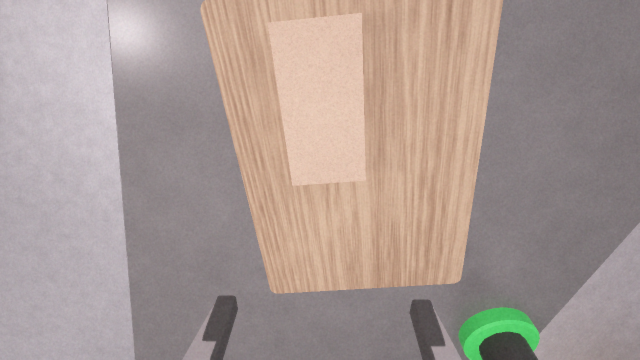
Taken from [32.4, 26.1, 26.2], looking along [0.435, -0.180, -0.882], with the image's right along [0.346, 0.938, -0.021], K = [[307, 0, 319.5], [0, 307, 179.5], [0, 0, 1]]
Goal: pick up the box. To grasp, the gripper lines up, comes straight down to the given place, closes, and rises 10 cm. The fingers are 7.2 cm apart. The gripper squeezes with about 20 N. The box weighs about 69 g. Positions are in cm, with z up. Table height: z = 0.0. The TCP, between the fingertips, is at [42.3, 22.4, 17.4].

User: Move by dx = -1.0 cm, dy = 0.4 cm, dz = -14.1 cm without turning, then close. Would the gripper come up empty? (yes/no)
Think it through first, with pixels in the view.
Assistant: Open fingertips: [281, 149] and [371, 150]
Their height above the table: 3.2 cm
Way in: clear.
The fingers overlap it by 0.4 cm from their tips.
Width at the pads: 6.2 cm
Once gripped, the pads press on it about 5° from head-on.
Weight: about 69 g
Center of mass: [322, 104], 3.4 cm horizontally from the middle of where it's gripped
The pads can hold that.
Answer: no

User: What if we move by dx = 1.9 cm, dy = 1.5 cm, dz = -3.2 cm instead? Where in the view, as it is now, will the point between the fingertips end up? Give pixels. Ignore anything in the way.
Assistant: [363, 271]

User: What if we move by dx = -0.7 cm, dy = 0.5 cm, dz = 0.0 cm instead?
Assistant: [329, 289]

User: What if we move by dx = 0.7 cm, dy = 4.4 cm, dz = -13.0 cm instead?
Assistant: [381, 158]

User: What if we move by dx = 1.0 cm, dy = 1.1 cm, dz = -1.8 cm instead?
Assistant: [352, 280]
